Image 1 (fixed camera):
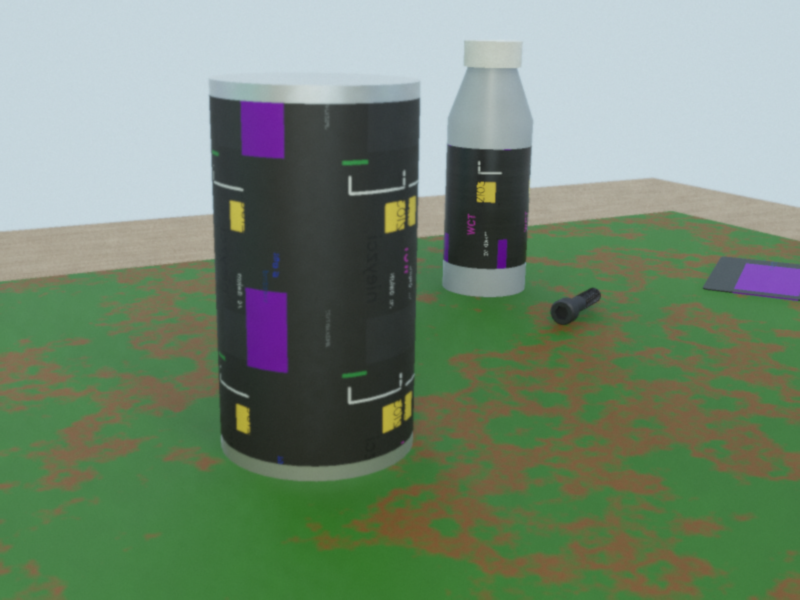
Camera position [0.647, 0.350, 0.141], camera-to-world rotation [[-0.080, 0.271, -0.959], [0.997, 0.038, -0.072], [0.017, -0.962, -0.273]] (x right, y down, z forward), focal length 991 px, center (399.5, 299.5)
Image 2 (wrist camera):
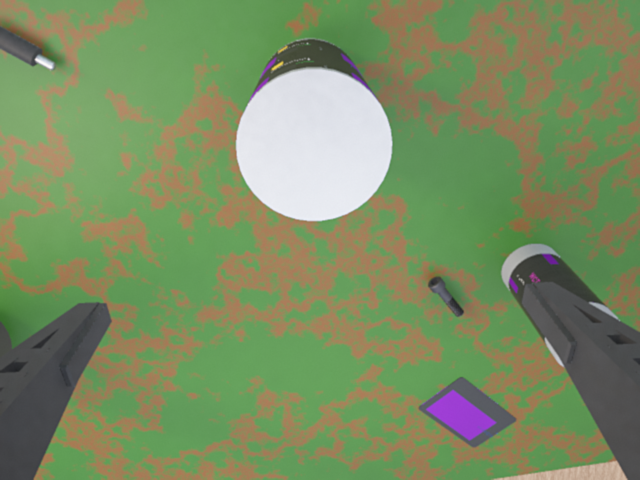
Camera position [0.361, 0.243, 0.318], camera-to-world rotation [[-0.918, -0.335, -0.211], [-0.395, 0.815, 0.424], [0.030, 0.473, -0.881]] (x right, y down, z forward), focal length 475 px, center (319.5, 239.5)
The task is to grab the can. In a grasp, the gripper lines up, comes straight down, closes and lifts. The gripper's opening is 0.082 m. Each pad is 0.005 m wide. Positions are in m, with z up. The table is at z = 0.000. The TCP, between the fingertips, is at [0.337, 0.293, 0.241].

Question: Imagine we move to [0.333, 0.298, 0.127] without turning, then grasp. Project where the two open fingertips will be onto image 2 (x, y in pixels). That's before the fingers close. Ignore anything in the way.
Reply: [216, 156] and [414, 148]

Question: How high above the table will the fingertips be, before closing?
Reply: 0.127 m

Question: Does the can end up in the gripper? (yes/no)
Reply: no

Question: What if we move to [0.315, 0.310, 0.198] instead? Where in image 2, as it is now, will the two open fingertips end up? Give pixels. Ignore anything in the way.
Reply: [225, 289] and [495, 277]

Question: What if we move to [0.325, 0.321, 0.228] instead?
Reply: [155, 380] and [480, 364]
